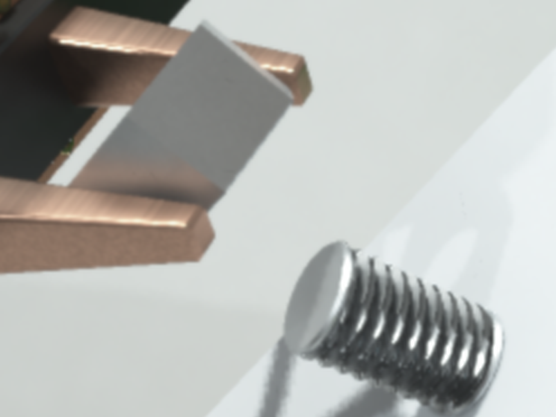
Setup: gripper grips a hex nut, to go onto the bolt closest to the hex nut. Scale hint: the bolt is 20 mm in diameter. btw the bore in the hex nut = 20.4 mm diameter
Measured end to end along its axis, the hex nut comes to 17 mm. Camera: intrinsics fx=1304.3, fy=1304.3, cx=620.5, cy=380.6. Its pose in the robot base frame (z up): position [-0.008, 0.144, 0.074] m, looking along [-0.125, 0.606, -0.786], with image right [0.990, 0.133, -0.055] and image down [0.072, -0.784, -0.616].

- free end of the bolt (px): [313, 296]
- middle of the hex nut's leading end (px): [228, 174]
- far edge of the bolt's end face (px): [294, 286]
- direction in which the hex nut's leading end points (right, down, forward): [0.71, 0.58, 0.39]
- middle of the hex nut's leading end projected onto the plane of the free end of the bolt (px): [320, 217]
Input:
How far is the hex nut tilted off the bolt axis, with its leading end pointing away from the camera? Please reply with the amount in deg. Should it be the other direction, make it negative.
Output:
-12
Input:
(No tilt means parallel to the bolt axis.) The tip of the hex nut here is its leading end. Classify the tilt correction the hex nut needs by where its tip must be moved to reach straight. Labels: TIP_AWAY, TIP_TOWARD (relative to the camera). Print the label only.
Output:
TIP_AWAY
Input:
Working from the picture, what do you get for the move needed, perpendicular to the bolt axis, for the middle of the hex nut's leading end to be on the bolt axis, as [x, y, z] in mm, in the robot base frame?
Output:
[3.1, -16.1, -1.1]
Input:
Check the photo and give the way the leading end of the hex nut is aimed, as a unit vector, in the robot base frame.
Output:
[0.70, -0.13, -0.70]
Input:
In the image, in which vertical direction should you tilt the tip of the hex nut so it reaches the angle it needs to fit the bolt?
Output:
Up
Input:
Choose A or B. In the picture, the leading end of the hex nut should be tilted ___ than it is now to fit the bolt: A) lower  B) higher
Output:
B
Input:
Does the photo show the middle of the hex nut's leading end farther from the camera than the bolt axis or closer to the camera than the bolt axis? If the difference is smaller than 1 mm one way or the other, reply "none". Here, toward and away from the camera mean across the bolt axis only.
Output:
farther
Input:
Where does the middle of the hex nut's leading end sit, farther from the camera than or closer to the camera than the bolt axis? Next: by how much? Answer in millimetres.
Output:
11 mm farther
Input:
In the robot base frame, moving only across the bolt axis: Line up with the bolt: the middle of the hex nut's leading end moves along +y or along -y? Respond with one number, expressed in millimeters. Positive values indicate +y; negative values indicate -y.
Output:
-16
